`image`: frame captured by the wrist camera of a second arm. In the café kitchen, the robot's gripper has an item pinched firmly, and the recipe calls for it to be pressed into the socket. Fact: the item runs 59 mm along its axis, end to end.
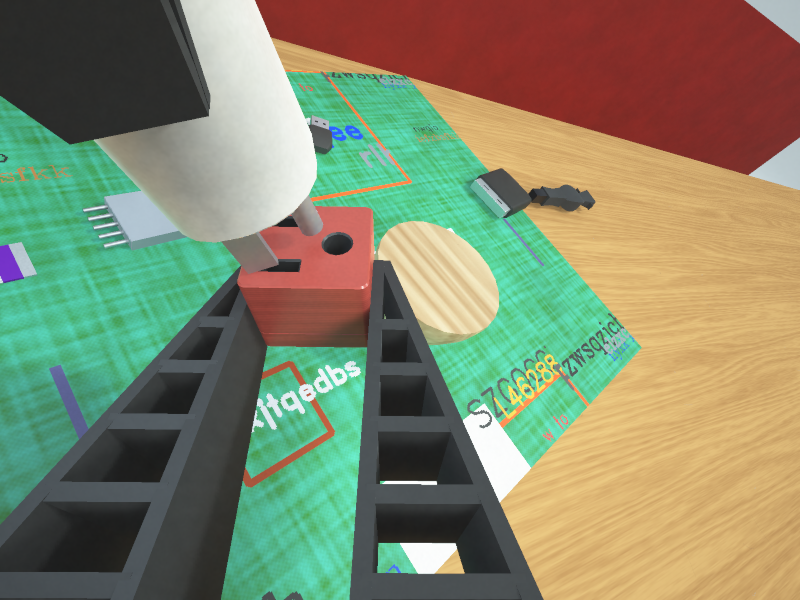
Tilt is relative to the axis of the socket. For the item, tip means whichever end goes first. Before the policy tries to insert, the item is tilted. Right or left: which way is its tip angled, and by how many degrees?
Right, 13 degrees

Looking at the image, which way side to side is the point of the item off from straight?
Right

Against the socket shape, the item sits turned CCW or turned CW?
CCW

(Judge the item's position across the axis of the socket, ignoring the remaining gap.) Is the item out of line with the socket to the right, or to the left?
left
